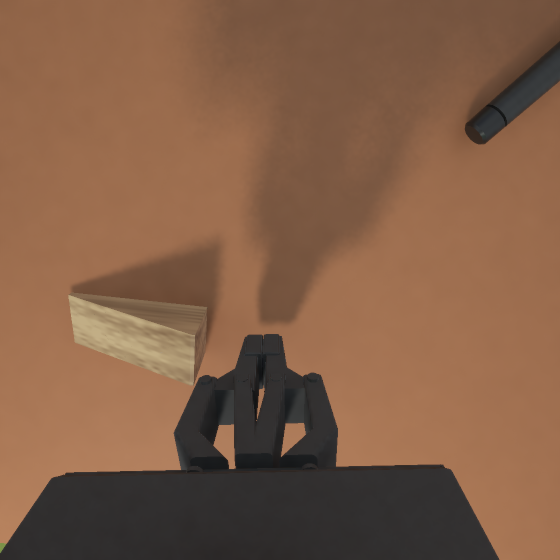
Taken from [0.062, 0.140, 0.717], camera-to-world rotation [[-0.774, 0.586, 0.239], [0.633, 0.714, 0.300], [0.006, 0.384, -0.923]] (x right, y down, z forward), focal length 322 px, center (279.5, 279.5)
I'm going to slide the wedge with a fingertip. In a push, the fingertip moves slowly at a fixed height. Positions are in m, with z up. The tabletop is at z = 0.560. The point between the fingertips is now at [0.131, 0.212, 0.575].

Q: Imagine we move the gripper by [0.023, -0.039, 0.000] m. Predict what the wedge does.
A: It slides, and turns counterclockwise by about 10° (seen from above).
